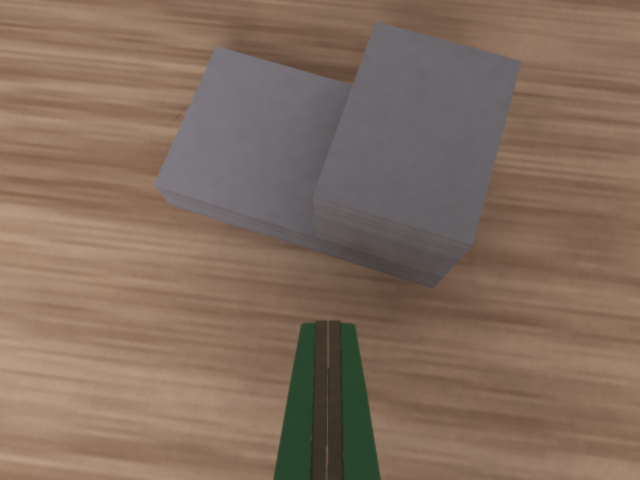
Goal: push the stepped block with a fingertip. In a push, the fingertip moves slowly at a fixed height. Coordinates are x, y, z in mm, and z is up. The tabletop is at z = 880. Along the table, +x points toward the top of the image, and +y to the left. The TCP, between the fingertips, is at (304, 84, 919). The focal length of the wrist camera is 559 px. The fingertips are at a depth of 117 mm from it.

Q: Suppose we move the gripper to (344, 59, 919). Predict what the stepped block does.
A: It slides, and turns counterclockwise by about 25° (seen from above).
